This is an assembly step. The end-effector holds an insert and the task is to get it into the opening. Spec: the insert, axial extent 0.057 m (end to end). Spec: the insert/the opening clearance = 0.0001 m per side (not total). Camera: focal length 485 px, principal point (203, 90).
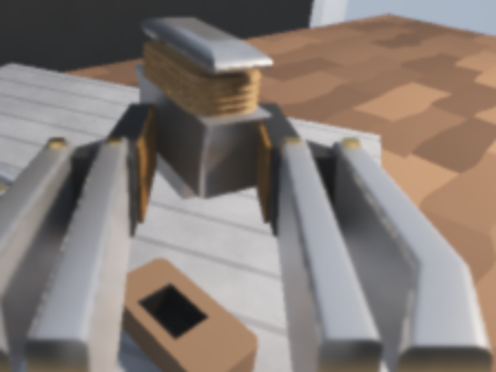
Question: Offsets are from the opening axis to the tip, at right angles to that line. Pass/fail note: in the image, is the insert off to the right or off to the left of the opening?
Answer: Off to the right
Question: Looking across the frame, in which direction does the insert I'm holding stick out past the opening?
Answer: To the right.
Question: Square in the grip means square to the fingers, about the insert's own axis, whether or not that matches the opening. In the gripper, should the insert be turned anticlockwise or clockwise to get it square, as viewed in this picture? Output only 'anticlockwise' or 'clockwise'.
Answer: clockwise
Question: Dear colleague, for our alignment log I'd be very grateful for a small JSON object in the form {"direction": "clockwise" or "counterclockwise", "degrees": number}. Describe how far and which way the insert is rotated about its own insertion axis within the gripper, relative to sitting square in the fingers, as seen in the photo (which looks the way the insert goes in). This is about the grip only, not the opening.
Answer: {"direction": "counterclockwise", "degrees": 29}
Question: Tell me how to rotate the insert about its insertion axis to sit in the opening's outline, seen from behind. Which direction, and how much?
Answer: Counterclockwise, 14 degrees
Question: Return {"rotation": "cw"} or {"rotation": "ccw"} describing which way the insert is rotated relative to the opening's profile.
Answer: {"rotation": "cw"}
